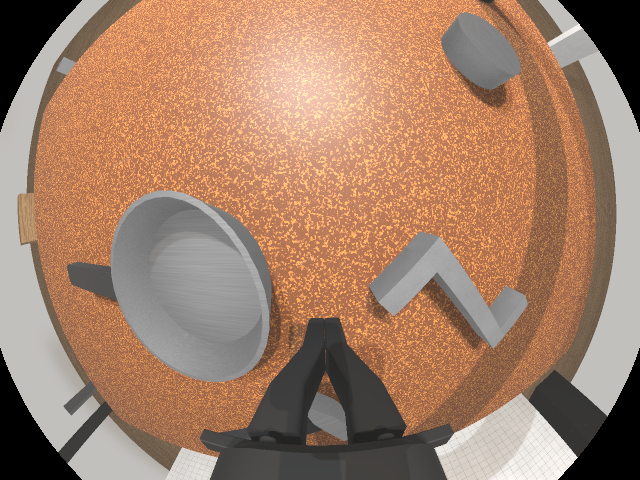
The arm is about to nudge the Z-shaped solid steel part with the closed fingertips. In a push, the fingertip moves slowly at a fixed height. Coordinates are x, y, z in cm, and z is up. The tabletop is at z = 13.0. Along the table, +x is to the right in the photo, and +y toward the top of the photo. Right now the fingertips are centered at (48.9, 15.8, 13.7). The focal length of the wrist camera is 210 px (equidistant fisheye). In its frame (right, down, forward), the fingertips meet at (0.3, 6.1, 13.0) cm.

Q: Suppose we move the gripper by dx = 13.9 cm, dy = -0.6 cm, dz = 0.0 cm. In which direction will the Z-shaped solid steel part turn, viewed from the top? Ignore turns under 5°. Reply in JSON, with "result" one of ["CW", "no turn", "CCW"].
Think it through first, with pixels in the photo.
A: The push goes from (324, 331) to (487, 319).
In the photo, it goes mostly right.
The center of mass is at (465, 298). Projected to the push's height, it's at (461, 295).
The push's line passes below the center of mass.
Pushing right, below the center of mass, turns it counterclockwise.
Answer: {"result": "CCW"}

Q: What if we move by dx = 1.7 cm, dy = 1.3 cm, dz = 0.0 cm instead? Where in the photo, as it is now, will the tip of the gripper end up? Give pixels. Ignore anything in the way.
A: (351, 314)
